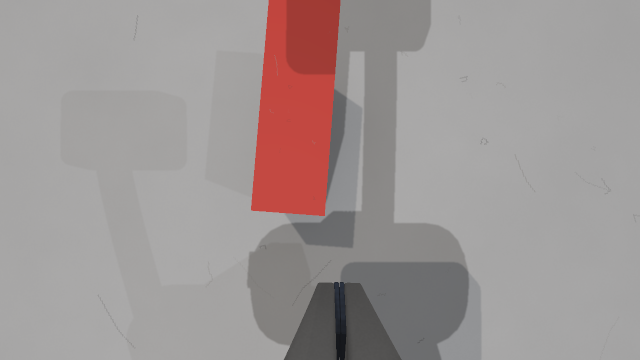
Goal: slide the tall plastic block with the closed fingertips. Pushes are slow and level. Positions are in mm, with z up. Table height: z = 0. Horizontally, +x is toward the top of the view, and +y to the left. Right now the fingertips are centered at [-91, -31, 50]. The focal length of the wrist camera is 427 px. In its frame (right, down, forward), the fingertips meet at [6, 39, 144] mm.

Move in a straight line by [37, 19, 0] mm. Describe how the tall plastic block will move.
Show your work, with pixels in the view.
The push goes from [338, 296] to [283, 185].
In the view, it goes mostly up.
The center of mass is at [303, 131]. Projected to the push's height, it's at [302, 127].
The push's line passes left of the center of mass.
Pushing up, left of the center of mass, turns it clockwise.
Answer: It slides, and turns clockwise by about 5° (seen from above).

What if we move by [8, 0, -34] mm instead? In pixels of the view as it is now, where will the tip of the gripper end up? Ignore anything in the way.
[334, 260]
